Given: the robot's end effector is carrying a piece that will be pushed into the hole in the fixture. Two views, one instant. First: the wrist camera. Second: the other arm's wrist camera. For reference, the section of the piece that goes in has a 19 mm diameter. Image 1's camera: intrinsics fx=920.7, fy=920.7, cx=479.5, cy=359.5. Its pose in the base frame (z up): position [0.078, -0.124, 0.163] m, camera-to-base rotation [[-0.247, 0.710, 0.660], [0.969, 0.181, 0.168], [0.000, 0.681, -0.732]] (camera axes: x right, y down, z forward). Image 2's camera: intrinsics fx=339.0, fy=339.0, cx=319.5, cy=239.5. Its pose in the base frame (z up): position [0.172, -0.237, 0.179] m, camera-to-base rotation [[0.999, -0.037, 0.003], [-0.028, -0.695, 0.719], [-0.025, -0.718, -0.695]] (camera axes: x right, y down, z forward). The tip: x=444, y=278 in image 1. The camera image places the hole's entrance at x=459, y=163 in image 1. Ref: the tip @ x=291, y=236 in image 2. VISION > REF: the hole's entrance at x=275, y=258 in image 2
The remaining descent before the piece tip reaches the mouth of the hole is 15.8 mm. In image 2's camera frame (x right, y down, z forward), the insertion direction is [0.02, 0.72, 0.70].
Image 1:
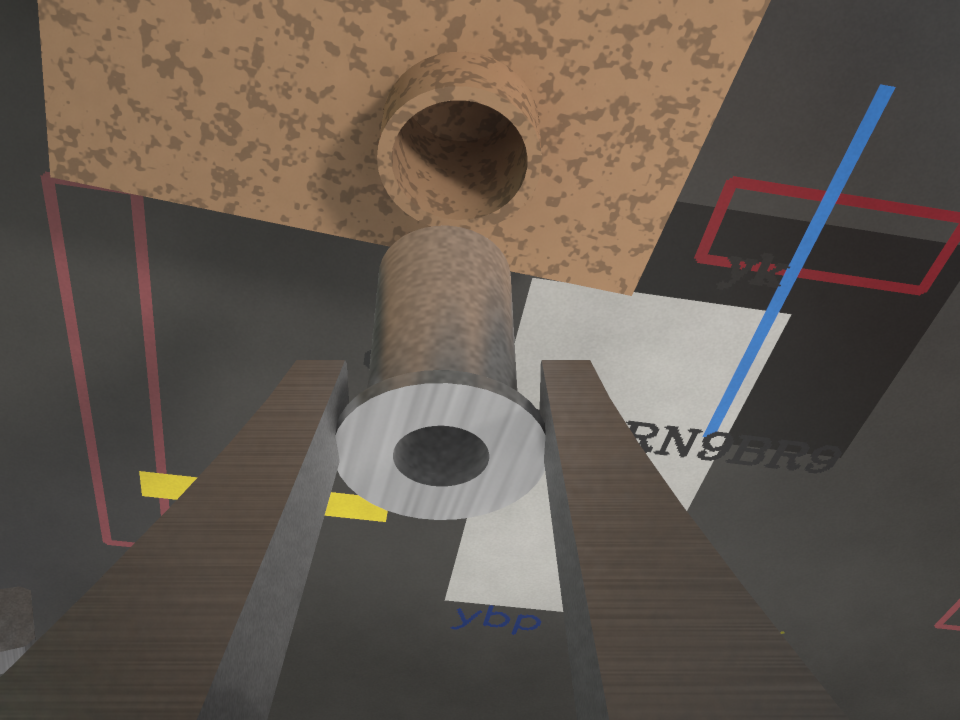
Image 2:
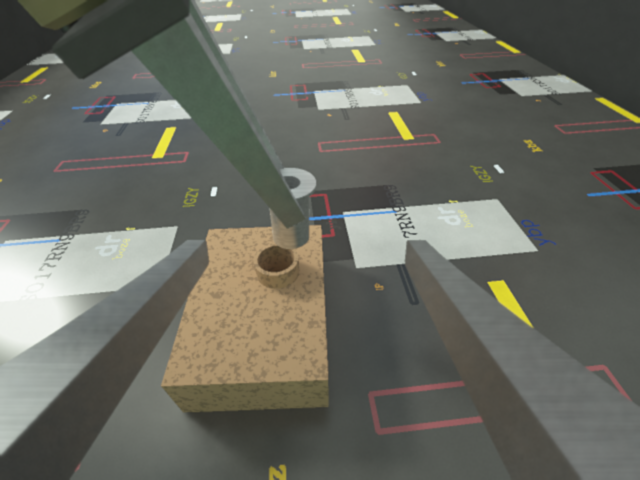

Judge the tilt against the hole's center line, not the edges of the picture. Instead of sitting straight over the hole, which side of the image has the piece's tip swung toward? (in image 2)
Left

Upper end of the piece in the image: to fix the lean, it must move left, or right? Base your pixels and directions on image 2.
left

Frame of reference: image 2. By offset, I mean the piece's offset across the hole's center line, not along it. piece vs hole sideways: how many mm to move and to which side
9.7 mm, left

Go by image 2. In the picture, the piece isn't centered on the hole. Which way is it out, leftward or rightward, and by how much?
Rightward, 9.7 mm

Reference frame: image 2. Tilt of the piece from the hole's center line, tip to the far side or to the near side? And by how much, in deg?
1° to the near side

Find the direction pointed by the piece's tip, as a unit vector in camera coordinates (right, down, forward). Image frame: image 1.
[-0.01, -0.71, 0.71]

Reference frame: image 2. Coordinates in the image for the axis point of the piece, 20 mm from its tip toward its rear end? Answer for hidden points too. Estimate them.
x=289, y=205

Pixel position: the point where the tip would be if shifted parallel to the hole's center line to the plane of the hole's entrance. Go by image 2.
x=293, y=257

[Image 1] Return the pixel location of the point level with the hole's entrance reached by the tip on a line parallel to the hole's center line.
x=447, y=216

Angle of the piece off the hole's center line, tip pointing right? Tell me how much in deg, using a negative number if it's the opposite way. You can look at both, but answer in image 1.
-1

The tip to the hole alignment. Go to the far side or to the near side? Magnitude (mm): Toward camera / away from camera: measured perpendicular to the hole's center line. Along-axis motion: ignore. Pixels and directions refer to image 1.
9.6 mm to the near side

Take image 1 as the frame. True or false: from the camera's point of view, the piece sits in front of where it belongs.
False
